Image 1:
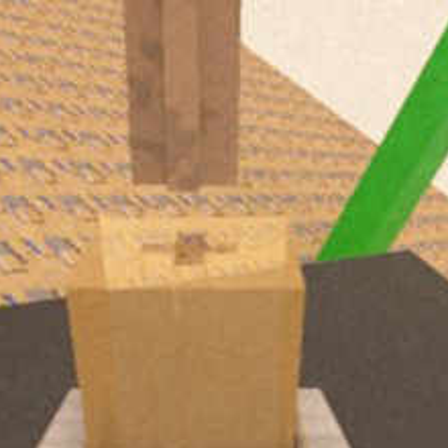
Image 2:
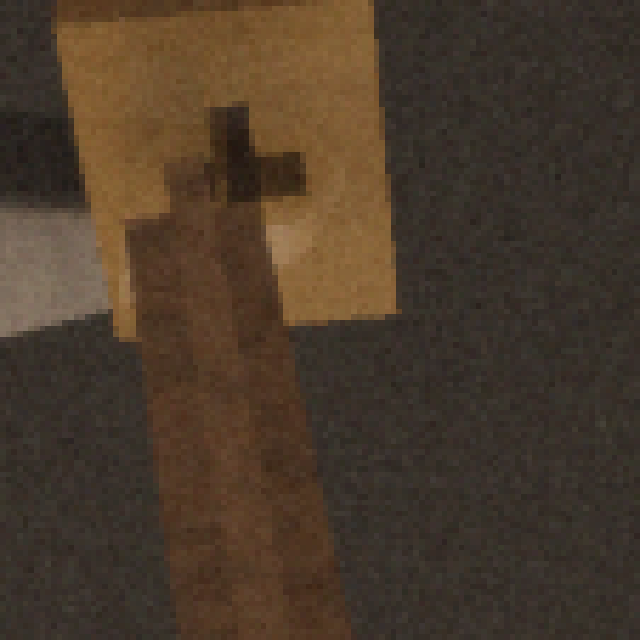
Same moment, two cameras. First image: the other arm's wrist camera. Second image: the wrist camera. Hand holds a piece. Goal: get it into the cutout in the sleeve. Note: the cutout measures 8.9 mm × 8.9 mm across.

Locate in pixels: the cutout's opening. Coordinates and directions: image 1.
[189, 248]
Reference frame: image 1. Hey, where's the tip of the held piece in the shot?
[185, 183]
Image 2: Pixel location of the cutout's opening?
[236, 179]
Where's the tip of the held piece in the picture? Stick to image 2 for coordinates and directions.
[194, 230]
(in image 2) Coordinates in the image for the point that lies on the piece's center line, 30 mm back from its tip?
[242, 504]
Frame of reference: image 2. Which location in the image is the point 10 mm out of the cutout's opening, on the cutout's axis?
[238, 256]
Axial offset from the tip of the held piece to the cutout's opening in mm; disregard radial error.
6.4 mm
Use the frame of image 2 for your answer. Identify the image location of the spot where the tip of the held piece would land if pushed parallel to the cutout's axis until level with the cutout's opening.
[194, 182]
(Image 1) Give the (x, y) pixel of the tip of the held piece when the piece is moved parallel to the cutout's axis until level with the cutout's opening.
[187, 258]
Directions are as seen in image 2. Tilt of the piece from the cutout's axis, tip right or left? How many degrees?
left, 4.9°
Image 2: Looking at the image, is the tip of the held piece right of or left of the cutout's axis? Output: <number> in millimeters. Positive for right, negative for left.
-2.7
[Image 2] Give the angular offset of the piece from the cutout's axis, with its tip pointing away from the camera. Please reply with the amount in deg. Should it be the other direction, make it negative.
-0.2
